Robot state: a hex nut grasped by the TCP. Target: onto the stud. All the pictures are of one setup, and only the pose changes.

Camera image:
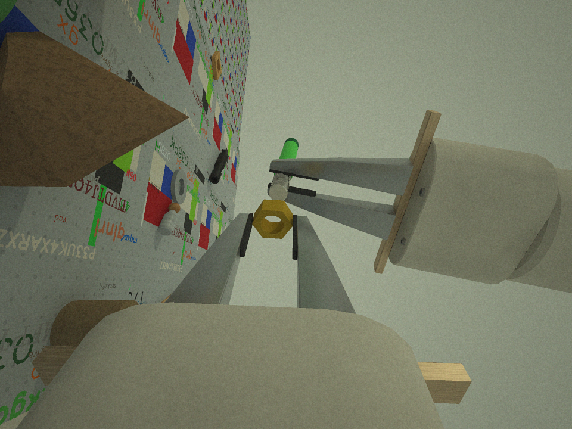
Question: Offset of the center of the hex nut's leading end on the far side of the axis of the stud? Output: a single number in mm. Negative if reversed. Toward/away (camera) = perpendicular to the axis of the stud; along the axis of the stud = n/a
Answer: 4

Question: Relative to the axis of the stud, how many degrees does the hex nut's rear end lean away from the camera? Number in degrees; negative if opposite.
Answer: 9
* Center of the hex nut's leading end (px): (274, 213)
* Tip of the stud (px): (277, 193)
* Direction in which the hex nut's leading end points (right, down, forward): [0.07, -0.61, 0.79]

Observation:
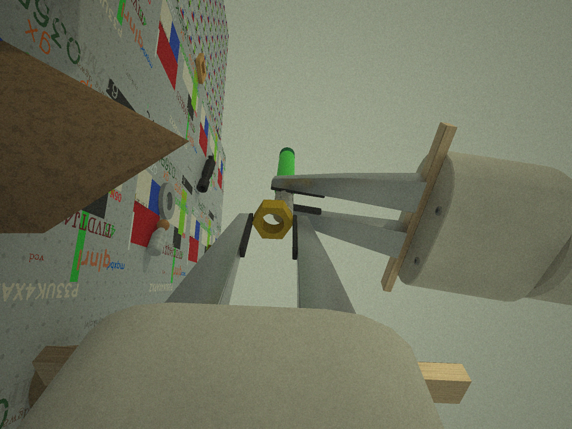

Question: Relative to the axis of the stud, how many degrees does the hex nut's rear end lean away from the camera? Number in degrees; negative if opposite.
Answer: 0
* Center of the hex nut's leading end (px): (273, 214)
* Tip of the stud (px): (283, 215)
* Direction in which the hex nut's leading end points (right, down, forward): [0.02, -0.48, 0.88]

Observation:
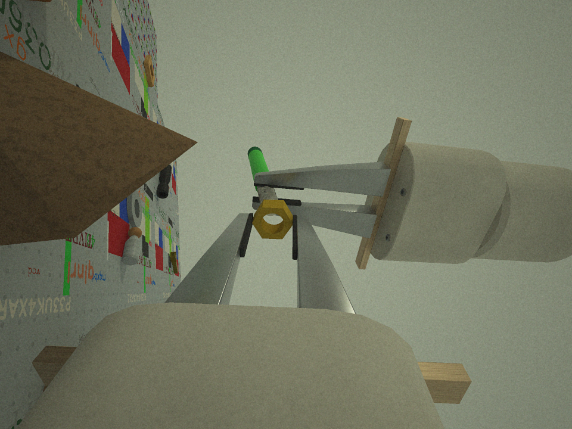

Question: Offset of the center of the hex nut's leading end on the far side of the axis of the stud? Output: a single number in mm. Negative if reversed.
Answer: -2
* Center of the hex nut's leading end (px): (273, 214)
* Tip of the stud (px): (271, 208)
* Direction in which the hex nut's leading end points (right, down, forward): [0.02, -0.48, 0.88]
